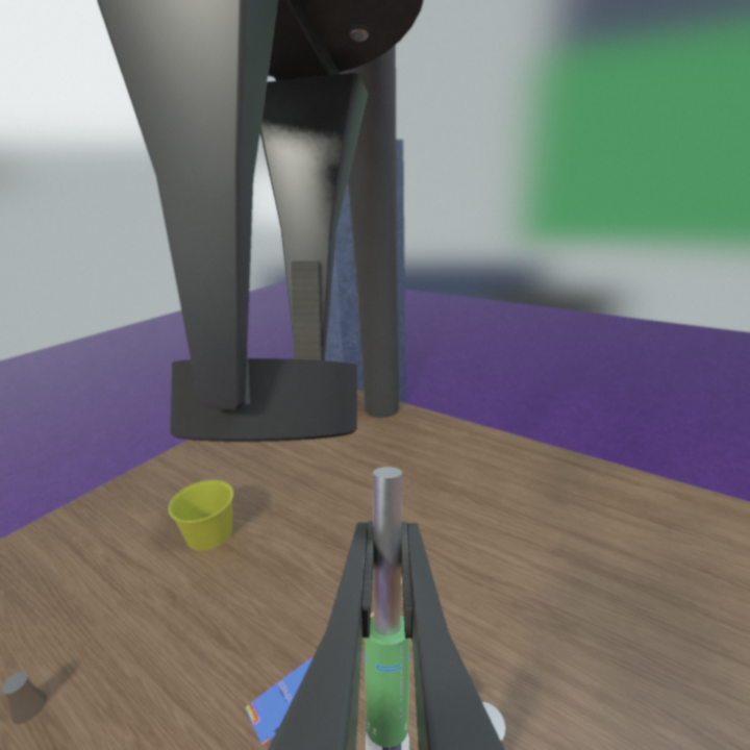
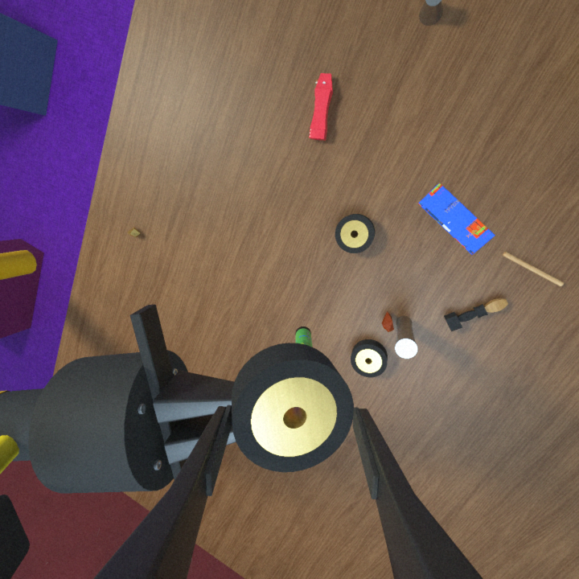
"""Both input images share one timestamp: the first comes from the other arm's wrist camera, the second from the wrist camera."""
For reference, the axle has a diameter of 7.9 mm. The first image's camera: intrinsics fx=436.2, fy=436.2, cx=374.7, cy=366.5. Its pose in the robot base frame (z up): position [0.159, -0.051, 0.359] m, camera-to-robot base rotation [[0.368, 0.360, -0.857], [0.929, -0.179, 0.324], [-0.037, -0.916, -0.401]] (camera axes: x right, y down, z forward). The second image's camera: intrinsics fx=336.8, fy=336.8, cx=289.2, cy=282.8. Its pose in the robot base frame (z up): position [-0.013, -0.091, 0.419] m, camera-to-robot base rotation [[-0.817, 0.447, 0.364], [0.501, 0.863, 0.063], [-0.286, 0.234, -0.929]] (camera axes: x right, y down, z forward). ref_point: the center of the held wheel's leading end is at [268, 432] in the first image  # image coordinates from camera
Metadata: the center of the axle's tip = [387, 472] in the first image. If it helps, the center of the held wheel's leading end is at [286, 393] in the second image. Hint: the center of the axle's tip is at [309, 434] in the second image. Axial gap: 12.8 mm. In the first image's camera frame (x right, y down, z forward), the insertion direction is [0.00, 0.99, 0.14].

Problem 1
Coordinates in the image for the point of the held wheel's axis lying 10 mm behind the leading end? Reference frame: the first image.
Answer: [268, 393]

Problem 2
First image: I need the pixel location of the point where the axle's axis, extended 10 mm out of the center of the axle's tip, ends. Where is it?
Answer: [387, 436]

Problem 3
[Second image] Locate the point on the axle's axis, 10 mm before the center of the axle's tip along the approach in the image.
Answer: [310, 449]

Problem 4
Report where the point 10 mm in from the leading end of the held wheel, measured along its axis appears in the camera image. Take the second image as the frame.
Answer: [291, 406]

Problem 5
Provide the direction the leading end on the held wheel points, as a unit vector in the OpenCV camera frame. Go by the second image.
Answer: [-0.18, -0.19, 0.96]

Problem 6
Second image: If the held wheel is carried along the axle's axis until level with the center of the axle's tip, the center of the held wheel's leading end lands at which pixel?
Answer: [287, 378]

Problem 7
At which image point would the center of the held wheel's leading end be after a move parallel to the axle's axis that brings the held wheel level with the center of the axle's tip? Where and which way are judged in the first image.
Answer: [269, 480]

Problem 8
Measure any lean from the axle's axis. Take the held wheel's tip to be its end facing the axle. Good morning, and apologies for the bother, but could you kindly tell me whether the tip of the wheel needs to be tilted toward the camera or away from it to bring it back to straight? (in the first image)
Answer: Away

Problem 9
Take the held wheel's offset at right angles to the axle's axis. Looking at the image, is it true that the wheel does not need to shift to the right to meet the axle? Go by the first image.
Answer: No

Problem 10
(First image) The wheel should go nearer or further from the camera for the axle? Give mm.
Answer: Further, 2 mm.

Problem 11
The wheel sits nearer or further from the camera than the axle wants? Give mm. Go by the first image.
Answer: Nearer, 2 mm.

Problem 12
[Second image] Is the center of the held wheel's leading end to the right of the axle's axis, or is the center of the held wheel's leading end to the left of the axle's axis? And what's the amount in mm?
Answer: 10 mm left

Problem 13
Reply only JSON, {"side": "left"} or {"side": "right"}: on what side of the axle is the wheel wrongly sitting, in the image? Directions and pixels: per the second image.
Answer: {"side": "left"}
